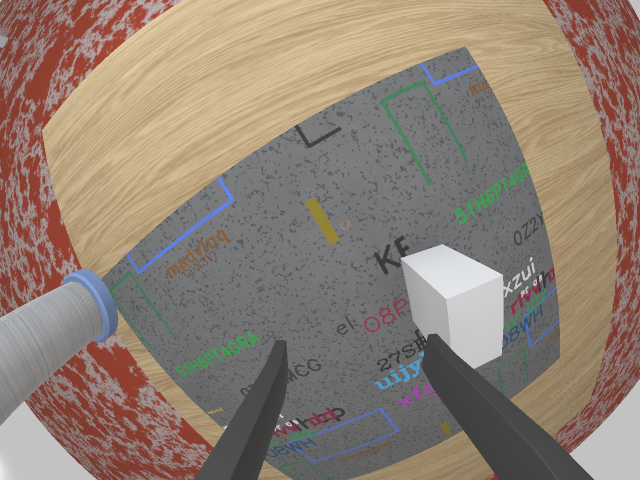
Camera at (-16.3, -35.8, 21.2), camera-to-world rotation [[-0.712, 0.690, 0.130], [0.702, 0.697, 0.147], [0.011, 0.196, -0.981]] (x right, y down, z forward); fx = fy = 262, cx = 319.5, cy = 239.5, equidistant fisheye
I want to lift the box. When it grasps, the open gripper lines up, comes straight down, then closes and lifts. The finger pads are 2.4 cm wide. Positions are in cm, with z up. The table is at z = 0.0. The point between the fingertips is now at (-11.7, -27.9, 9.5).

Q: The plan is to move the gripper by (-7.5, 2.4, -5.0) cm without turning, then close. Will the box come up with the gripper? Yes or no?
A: Yes

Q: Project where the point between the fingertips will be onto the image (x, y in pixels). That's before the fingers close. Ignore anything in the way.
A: (445, 266)

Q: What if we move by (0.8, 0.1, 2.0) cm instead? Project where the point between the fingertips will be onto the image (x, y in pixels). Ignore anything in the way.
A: (353, 390)

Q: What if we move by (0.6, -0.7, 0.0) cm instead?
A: (342, 356)
